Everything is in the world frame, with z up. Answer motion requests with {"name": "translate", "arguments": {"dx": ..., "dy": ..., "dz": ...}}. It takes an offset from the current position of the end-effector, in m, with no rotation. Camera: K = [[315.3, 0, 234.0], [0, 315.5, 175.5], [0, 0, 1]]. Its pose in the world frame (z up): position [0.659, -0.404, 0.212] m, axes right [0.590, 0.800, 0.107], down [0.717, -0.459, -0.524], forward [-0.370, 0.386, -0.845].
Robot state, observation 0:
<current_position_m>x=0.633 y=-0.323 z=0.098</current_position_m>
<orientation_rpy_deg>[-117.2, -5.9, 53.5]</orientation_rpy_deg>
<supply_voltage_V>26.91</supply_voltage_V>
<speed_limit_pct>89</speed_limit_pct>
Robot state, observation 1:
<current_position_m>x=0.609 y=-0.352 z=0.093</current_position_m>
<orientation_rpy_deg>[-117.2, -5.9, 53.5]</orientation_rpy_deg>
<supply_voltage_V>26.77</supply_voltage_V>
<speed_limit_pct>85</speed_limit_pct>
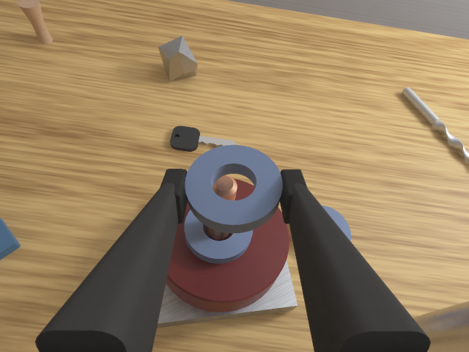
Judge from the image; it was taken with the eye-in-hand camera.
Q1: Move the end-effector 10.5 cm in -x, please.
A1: {"name": "translate", "arguments": {"dx": -0.105, "dy": 0.000, "dz": 0.000}}
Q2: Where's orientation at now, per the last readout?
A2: [-117.2, -5.9, 53.5]
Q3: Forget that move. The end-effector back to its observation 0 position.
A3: {"name": "translate", "arguments": {"dx": 0.024, "dy": 0.029, "dz": 0.005}}
